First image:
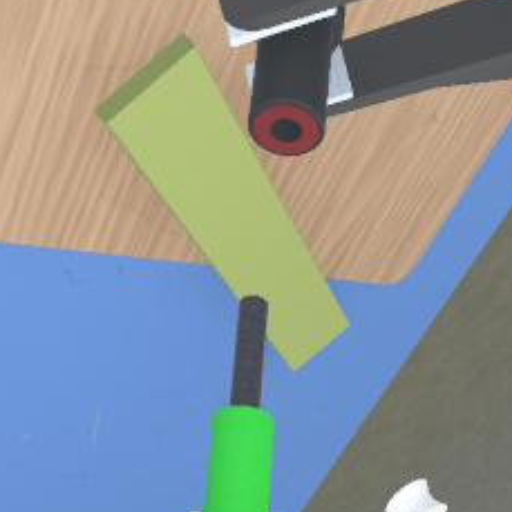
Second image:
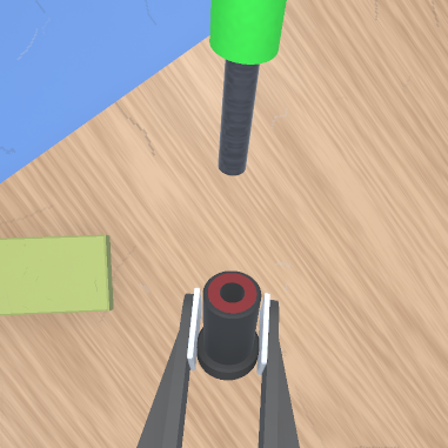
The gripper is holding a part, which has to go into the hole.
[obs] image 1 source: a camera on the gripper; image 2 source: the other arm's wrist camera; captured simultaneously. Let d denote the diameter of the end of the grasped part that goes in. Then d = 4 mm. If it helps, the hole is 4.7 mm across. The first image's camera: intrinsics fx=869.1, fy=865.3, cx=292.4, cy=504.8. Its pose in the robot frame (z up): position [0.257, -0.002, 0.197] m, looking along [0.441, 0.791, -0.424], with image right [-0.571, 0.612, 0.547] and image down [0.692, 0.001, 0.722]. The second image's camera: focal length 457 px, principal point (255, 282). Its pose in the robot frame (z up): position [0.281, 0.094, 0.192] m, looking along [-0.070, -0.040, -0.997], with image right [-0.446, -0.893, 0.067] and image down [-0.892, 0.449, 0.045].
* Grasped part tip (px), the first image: (253, 300)
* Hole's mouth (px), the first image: (286, 130)
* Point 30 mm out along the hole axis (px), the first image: (267, 313)
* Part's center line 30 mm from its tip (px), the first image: (235, 508)
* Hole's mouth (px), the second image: (232, 292)
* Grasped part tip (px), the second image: (231, 169)
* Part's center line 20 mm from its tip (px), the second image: (246, 26)
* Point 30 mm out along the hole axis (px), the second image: (242, 164)
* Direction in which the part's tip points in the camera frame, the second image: [-0.12, 0.56, 0.82]
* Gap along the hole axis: 26.9 mm
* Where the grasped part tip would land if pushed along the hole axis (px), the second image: (225, 281)
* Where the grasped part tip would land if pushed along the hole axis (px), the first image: (271, 139)

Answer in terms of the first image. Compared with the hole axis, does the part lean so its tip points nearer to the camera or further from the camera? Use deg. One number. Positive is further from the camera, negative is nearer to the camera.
3

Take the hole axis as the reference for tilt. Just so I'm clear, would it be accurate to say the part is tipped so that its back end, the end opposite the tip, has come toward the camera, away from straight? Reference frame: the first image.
Yes

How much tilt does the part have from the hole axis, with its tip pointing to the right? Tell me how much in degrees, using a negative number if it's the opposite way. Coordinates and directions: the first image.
-1

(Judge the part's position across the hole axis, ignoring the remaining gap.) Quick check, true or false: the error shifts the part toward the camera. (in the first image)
False

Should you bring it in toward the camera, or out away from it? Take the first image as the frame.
In toward the camera

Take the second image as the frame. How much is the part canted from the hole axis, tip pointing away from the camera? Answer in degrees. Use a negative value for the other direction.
2

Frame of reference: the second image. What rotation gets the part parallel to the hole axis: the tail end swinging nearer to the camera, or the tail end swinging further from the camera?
Further

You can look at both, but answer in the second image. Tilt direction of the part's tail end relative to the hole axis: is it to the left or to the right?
Right

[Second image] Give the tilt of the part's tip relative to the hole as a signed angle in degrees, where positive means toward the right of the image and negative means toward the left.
-2°
